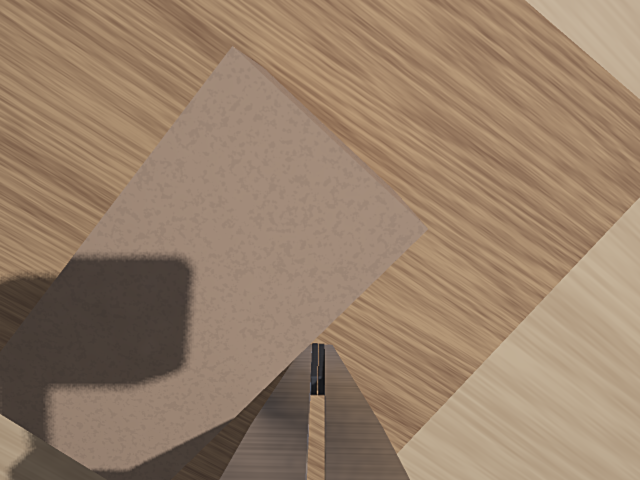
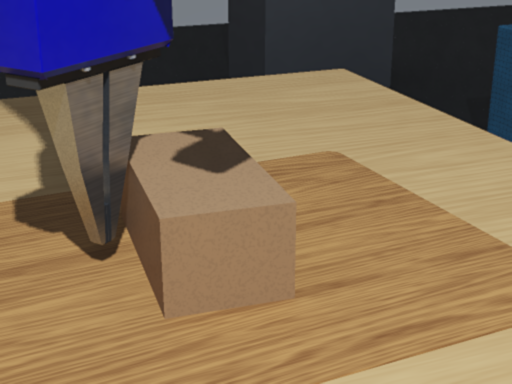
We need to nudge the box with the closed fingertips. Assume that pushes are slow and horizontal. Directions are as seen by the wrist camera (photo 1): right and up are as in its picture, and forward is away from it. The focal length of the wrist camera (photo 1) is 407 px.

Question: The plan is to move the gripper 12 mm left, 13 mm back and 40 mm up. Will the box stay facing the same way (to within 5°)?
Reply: No.
